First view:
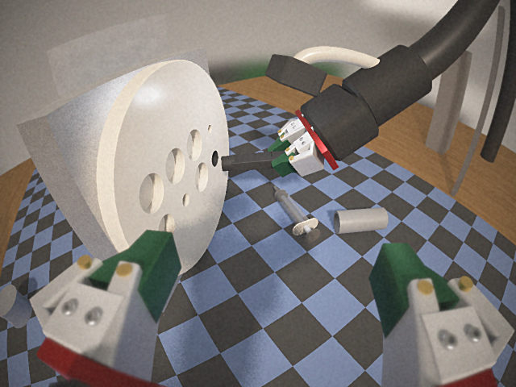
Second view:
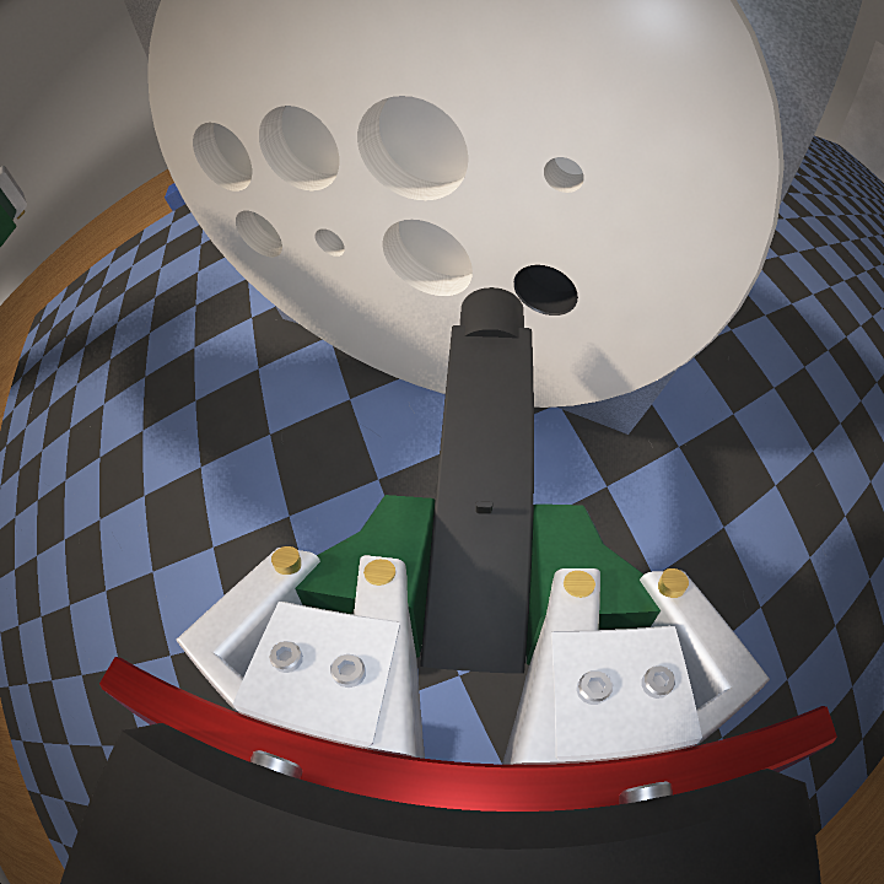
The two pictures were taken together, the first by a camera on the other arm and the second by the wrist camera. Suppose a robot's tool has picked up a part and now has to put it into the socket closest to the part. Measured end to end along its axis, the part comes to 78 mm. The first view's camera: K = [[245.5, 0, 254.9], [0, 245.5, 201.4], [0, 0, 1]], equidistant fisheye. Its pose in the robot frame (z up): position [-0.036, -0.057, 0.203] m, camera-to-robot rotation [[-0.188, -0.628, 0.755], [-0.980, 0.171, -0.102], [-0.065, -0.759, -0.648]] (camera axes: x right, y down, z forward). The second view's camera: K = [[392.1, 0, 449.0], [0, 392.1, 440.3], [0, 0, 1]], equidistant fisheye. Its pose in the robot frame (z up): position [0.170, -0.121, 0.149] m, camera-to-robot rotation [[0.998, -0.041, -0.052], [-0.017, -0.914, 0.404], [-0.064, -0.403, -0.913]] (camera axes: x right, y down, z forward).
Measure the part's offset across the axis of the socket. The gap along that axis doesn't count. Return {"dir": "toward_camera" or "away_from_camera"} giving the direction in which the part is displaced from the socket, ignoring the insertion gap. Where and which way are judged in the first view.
{"dir": "toward_camera"}
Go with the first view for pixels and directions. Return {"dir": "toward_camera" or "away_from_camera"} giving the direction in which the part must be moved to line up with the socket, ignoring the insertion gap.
{"dir": "away_from_camera"}
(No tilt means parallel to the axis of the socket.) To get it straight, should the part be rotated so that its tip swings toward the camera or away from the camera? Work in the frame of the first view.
Away from the camera
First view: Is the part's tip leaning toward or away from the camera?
It's leaning toward the camera.
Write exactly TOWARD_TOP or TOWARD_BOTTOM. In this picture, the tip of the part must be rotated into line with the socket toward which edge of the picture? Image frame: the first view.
TOWARD_TOP
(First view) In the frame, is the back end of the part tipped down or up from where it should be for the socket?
up
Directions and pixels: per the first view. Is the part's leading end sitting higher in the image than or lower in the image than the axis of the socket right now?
Lower
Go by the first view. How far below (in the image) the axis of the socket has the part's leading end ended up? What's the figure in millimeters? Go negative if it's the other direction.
5
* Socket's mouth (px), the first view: (215, 158)
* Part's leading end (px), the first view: (221, 163)
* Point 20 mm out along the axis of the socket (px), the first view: (233, 159)
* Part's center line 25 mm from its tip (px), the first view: (246, 161)
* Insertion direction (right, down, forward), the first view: [-0.97, -0.11, 0.23]
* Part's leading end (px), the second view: (492, 307)
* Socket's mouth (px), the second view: (545, 291)
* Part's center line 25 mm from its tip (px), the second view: (489, 397)
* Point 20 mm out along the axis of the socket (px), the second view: (521, 347)
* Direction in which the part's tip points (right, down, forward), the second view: [0.08, -0.93, 0.37]
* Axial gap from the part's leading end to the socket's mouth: 12 mm
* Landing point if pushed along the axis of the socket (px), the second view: (507, 278)
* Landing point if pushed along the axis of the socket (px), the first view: (211, 163)
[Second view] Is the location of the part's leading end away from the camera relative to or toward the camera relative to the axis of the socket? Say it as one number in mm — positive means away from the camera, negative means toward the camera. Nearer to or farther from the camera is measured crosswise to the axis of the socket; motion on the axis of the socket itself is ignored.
2
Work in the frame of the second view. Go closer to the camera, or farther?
Closer.
